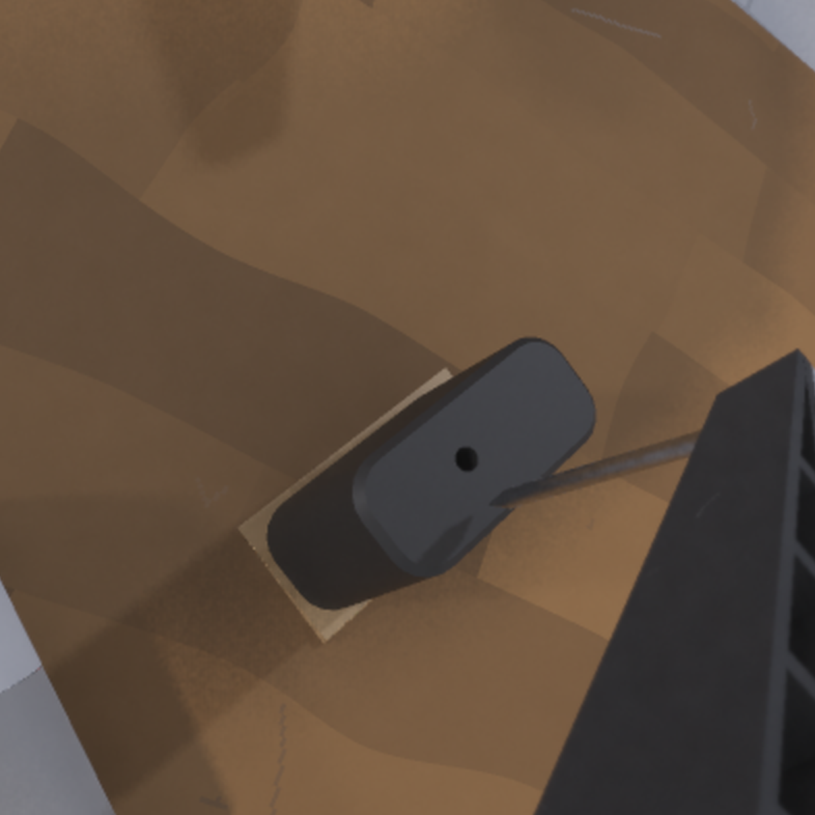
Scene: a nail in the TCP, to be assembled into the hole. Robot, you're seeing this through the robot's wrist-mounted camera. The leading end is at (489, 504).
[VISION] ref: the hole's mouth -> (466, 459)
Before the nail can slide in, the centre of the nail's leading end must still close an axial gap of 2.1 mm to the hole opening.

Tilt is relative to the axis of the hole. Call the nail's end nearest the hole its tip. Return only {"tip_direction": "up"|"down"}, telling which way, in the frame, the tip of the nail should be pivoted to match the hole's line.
{"tip_direction": "down"}
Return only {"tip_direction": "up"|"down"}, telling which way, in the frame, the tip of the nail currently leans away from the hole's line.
{"tip_direction": "up"}
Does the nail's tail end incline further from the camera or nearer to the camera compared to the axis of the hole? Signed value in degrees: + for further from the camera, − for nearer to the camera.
10
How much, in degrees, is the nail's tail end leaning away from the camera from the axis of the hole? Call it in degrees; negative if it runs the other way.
10
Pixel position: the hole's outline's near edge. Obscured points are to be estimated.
(456, 463)
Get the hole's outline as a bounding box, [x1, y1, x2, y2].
[455, 446, 478, 471]
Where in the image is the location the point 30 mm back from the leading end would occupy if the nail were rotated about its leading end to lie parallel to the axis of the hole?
(600, 458)
